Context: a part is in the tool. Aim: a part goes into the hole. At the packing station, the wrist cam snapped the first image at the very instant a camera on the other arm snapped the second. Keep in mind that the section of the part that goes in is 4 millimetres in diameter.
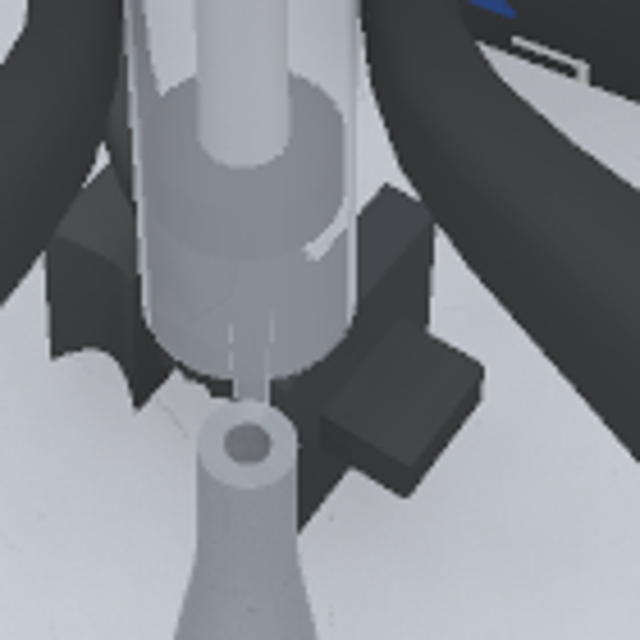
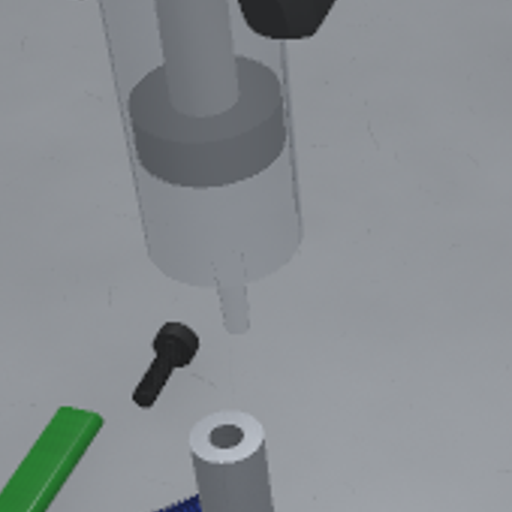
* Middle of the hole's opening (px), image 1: [247, 443]
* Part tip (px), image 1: [252, 406]
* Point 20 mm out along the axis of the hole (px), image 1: [248, 313]
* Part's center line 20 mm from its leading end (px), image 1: [248, 257]
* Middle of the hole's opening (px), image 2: [226, 436]
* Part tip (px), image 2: [237, 326]
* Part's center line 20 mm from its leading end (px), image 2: [220, 204]
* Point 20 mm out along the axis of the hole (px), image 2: [208, 323]
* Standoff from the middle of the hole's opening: 14.5 mm
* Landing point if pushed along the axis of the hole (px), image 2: [248, 406]
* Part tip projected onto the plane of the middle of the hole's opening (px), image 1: [251, 499]
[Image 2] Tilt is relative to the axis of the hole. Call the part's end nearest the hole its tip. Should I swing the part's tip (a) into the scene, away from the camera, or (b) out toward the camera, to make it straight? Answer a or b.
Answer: b
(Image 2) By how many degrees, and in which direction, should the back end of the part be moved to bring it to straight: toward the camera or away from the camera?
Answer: 2.7°, away from the camera
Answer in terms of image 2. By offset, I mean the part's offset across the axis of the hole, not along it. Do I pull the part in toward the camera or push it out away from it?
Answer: Pull it in toward the camera, 5.3 mm.
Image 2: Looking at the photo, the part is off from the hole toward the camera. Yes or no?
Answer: No
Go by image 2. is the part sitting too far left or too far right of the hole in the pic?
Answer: too far right
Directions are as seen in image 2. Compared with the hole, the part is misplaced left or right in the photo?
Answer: Right
